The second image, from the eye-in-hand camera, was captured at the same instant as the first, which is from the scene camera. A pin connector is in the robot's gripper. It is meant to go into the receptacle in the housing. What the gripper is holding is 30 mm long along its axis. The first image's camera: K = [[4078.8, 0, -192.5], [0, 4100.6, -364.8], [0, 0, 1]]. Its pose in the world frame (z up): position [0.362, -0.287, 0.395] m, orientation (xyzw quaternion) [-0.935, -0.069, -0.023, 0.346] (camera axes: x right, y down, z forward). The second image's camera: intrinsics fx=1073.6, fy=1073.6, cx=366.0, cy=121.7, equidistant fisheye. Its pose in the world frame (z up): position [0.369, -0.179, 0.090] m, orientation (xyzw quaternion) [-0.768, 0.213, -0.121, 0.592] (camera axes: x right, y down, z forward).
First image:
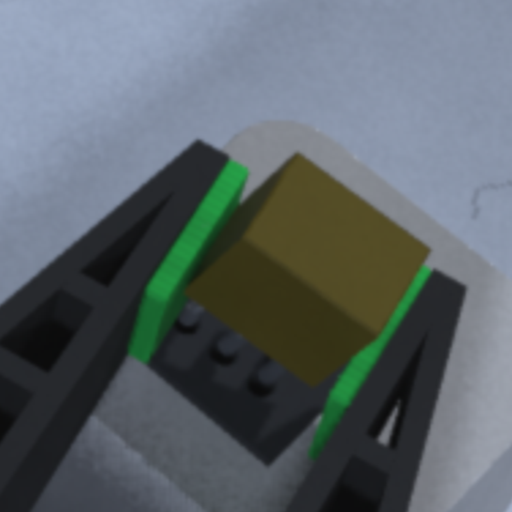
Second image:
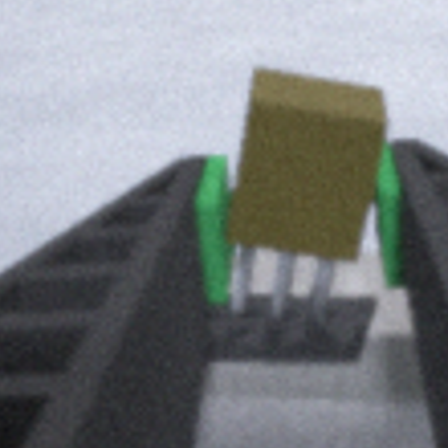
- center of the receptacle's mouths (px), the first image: (238, 338)
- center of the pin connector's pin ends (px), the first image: (239, 326)
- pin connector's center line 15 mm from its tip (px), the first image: (287, 285)
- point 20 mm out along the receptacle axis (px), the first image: (272, 235)
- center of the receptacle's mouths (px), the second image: (282, 322)
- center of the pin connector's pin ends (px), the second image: (278, 302)
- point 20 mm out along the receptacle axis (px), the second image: (267, 179)
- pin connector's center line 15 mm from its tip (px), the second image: (298, 201)
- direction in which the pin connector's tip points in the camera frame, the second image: [-0.20, 0.90, 0.38]
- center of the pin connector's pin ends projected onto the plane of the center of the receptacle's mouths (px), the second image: (281, 325)
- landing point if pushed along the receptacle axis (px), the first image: (233, 343)

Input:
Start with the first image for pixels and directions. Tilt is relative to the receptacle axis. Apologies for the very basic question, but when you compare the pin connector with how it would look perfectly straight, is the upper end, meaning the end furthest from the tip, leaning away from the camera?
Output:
No

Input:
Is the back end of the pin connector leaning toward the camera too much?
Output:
Yes

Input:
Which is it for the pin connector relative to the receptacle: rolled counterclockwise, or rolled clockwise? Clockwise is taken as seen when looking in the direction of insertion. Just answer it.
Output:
counterclockwise

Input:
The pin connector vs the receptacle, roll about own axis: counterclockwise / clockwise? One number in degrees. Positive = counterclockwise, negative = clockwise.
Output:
+12

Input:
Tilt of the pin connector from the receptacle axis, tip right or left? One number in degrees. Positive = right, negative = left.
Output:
-13

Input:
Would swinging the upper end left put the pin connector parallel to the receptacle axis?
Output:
yes

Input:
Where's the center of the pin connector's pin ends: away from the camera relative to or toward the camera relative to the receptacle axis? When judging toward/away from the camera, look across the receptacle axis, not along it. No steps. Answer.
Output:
toward
